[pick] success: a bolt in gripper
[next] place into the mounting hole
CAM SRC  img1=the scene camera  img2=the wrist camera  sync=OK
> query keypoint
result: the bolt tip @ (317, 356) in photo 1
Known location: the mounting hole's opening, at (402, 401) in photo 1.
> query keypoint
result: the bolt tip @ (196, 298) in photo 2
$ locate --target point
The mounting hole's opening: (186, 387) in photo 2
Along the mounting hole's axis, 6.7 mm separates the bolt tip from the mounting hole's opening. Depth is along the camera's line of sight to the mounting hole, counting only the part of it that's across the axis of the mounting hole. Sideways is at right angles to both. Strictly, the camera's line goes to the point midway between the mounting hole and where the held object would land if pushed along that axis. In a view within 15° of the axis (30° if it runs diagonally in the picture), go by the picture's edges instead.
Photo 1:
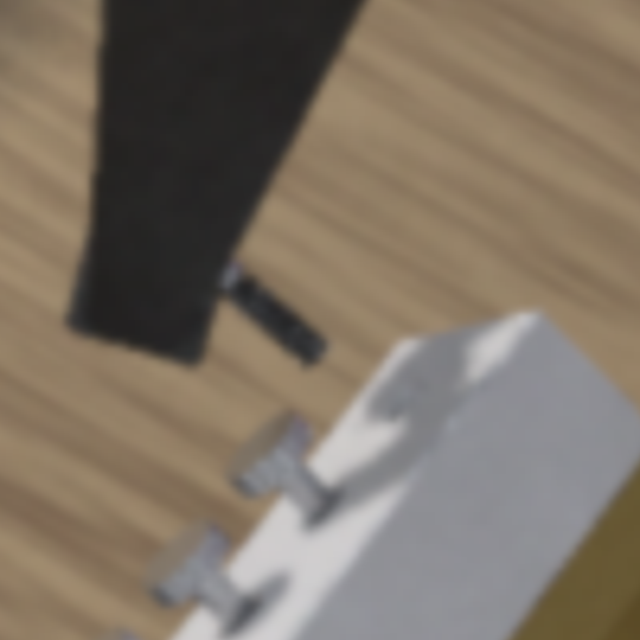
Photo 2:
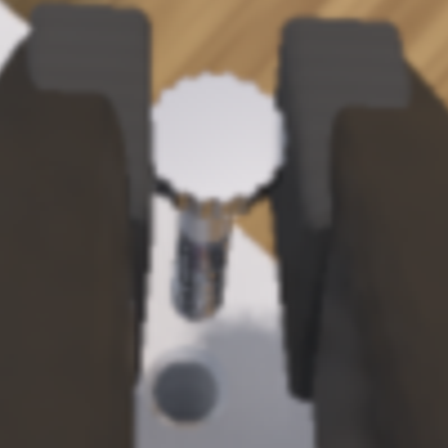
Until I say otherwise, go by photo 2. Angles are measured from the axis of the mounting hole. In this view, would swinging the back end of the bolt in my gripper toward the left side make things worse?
Yes
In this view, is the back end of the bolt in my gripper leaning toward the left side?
Yes
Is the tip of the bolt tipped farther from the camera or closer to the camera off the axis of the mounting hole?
Closer
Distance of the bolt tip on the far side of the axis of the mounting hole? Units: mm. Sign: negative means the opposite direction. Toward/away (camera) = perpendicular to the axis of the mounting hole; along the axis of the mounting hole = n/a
+2.2
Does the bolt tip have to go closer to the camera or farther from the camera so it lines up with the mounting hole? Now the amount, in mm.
Closer, 2.2 mm
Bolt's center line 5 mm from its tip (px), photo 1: (267, 311)
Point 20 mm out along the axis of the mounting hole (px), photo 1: (211, 209)
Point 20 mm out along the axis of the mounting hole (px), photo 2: (218, 229)
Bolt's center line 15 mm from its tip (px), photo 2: (213, 156)
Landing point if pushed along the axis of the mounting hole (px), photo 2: (186, 348)
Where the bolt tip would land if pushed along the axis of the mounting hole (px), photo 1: (380, 418)
